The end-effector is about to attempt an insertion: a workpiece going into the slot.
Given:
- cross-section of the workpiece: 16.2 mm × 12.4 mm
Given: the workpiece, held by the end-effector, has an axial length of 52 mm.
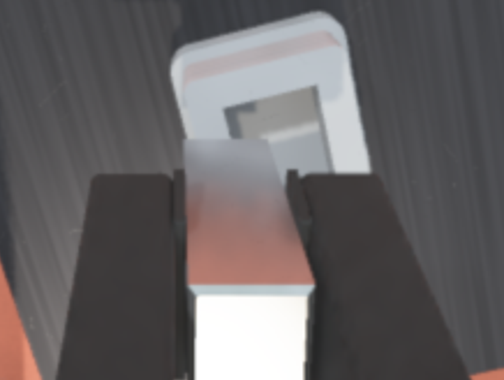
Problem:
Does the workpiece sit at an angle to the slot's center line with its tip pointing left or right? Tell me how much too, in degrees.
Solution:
0°

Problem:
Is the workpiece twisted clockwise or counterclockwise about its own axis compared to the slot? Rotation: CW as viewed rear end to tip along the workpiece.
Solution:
clockwise

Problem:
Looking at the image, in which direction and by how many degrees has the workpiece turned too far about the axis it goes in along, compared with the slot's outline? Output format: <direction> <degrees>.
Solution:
clockwise 14

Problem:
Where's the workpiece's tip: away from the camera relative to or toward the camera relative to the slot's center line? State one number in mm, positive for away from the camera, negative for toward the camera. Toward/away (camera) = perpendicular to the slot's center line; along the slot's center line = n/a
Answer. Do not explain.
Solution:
0.4

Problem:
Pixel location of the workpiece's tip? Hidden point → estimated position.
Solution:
[224, 189]

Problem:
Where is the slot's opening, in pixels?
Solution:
[282, 152]

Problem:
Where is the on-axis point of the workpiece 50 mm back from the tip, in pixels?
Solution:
[248, 353]

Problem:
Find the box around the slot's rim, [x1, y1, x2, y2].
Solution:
[222, 84, 339, 217]

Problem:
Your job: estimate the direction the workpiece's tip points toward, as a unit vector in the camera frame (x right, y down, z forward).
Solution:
[0.00, -0.37, 0.93]

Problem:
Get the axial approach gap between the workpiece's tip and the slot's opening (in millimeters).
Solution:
8.8 mm

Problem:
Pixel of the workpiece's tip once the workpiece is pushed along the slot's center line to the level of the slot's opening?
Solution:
[221, 170]
